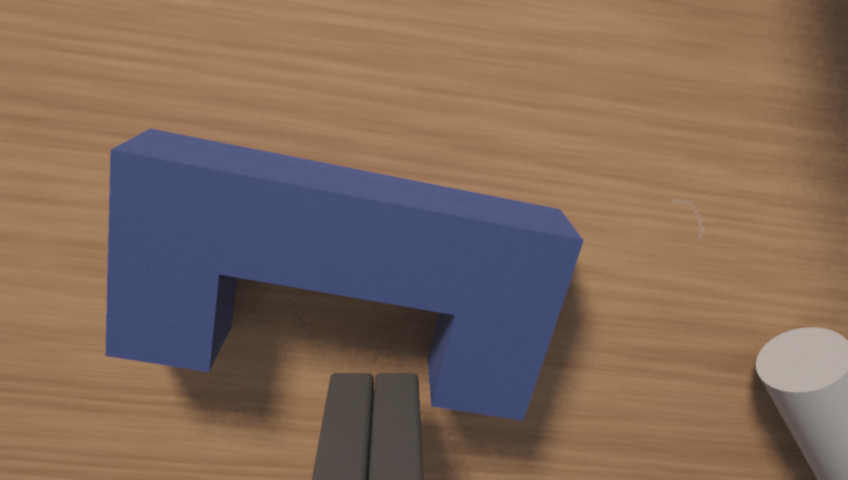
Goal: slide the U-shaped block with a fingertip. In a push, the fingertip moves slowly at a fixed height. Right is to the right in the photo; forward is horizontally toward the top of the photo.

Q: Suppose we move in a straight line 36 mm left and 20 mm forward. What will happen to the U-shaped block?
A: It slides, and turns clockwise by about 20° (seen from above).

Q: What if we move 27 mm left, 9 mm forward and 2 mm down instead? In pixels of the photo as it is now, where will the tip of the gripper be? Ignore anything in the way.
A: (225, 354)
